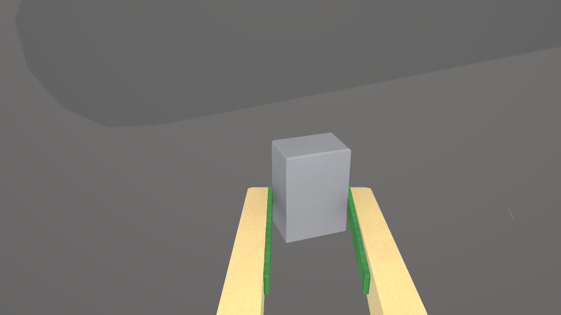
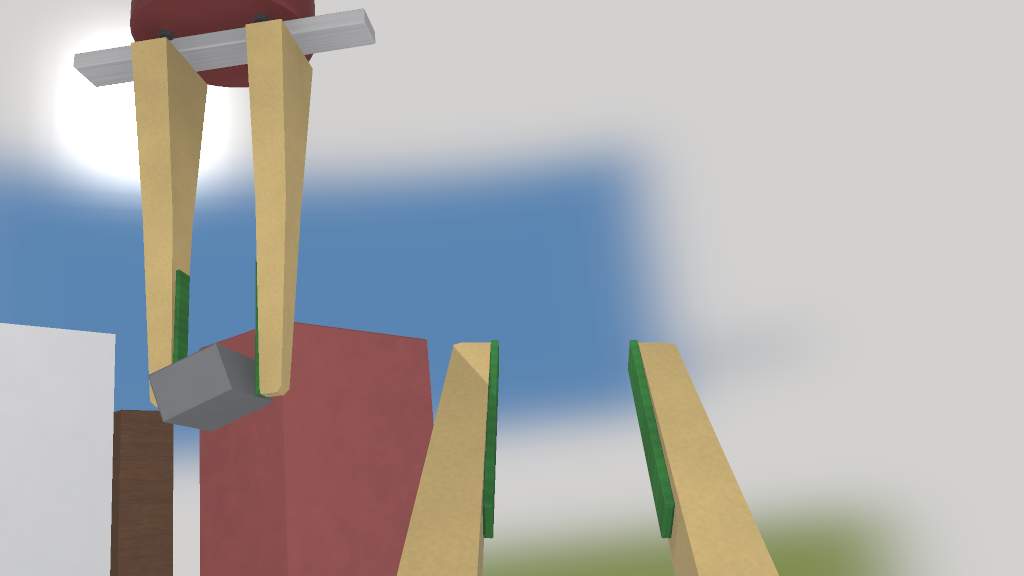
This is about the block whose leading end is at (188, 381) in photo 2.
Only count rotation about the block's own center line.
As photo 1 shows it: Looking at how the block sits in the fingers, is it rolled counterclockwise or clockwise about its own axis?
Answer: Counterclockwise

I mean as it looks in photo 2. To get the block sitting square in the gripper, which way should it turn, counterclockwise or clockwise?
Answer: Clockwise

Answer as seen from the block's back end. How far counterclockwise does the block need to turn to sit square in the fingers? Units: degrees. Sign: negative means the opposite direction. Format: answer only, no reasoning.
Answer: 18.9

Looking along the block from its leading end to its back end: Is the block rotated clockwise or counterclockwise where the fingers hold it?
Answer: Counterclockwise
